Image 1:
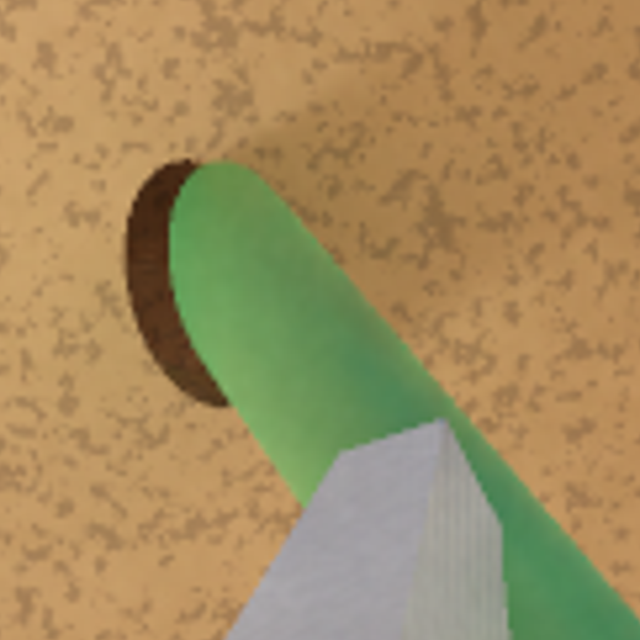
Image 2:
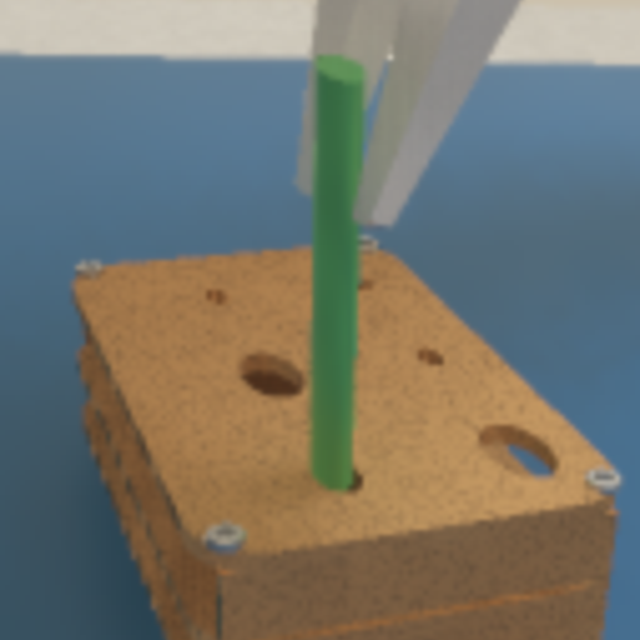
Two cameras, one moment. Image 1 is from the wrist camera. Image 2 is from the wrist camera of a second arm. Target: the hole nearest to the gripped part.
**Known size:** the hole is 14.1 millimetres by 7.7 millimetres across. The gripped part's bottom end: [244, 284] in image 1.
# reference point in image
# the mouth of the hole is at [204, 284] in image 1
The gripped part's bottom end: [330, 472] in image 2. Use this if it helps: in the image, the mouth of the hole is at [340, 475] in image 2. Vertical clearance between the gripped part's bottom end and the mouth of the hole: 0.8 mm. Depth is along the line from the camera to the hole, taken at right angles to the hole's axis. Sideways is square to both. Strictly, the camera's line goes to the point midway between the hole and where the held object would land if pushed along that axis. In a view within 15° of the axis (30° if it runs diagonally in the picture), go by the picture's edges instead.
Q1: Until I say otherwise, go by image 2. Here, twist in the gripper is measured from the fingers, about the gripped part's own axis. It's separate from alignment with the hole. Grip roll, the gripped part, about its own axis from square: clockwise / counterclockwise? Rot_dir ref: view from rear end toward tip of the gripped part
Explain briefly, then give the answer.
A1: Across its tip, its midline runs from [312, 475] to [348, 468]
Square in the fingers, that would run from [314, 477] to [346, 467]
So it's rolled about 11° clockwise
Final answer: Clockwise
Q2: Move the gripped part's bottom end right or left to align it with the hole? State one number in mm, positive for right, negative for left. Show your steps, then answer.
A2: Tip at [330, 472], hole at [340, 475]
Gap along the axis ≈ 0.8 mm
Pushed straight in, it lands at [330, 475]
Its miss has a component of 10.0 px left
Scale that way ≈ 5.32 px/mm
Offset = 10.0 / 5.32 = 1.9 mm
Final answer: 1.9
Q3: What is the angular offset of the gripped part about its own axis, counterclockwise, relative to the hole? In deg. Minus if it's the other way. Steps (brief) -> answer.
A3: Across its tip, its midline runs from [312, 475] to [348, 468]
Matched to the hole, that would run from [312, 475] to [348, 469]
So it's rolled about 1° counterclockwise
Final answer: 1
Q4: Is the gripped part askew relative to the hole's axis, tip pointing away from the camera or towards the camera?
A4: Away
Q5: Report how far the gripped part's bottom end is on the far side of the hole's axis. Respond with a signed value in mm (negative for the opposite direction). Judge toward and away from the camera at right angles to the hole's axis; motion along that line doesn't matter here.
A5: -0.4
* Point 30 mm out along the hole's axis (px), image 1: [339, 538]
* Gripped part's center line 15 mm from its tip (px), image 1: [311, 371]
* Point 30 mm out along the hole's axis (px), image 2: [343, 328]
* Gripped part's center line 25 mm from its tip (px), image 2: [333, 356]
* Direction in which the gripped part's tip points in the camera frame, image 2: [-0.04, 0.82, 0.58]
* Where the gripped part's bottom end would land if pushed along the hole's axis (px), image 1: [241, 278]
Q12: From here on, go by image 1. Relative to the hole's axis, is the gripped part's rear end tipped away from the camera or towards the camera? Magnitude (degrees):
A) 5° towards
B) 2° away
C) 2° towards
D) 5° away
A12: A
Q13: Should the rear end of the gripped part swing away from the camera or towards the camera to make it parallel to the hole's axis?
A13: Away
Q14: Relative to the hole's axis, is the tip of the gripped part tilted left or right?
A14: Left
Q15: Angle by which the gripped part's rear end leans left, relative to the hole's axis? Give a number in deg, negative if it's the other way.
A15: -3
